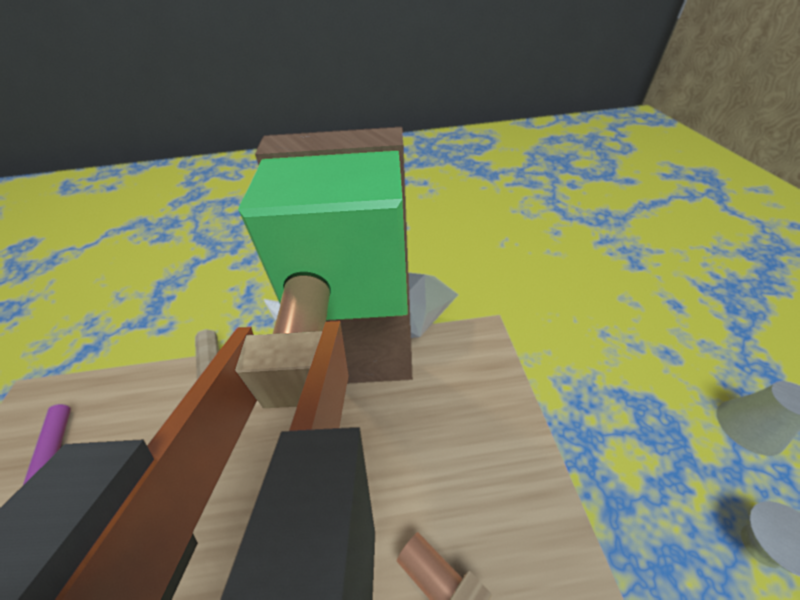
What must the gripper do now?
It's lined up and straight, so guide it straight in.
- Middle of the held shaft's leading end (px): (307, 292)
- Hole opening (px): (307, 288)
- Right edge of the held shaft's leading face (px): (329, 296)
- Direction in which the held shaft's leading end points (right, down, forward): [-0.04, -0.73, 0.68]
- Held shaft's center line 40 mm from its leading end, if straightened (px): (289, 384)
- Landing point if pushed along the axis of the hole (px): (308, 288)
